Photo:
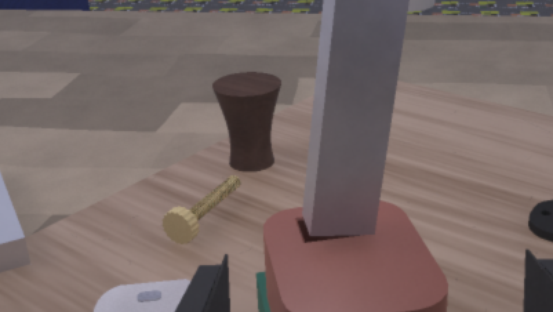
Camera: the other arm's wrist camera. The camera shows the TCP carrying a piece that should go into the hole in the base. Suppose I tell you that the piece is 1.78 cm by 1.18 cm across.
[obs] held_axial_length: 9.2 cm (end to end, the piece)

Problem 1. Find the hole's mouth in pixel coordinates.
[332, 225]
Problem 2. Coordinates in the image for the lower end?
[337, 224]
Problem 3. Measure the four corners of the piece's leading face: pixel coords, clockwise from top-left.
[302, 213], [363, 212], [374, 234], [310, 236]
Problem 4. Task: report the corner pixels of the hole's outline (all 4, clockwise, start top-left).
[297, 218], [358, 211], [370, 233], [305, 241]
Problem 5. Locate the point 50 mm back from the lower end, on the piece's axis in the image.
[359, 48]
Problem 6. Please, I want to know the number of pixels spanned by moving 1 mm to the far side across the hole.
1.9
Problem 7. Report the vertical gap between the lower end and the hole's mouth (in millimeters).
3.6 mm
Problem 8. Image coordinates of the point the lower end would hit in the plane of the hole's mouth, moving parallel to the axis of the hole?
[337, 235]
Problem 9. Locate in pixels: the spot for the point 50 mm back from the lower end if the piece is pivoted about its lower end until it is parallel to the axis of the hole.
[336, 49]
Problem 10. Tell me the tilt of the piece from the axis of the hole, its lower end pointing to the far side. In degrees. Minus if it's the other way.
-1
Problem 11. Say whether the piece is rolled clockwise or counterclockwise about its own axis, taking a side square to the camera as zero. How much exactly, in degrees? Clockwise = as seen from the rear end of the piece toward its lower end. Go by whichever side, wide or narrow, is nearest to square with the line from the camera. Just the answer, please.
Counterclockwise, 17 degrees
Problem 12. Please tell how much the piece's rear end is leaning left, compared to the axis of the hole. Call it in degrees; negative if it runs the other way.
-7
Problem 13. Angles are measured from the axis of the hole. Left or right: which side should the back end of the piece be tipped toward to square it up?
Left
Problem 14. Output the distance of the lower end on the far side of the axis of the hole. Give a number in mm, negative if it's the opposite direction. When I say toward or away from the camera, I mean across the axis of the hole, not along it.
-5.0
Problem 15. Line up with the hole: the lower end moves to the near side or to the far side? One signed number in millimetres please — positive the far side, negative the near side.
5.0
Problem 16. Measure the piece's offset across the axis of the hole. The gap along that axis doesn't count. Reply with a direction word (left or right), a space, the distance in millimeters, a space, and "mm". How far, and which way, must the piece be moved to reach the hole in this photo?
left 1.4 mm
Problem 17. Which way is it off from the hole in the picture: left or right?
Right
